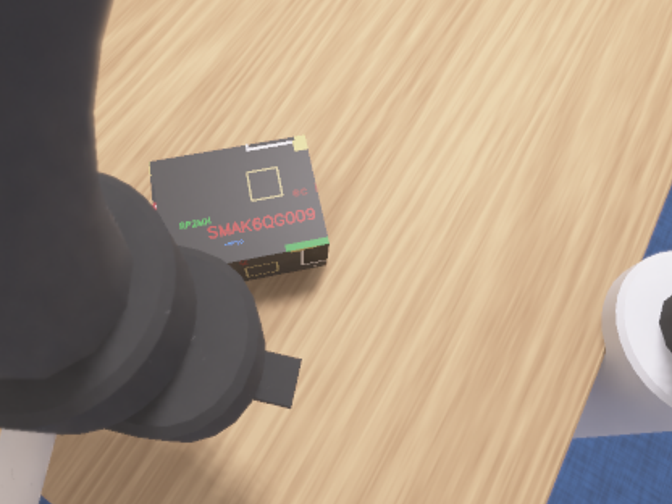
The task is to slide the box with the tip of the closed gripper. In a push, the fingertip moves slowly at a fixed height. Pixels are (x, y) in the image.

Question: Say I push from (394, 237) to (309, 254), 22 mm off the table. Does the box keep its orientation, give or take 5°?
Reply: No.
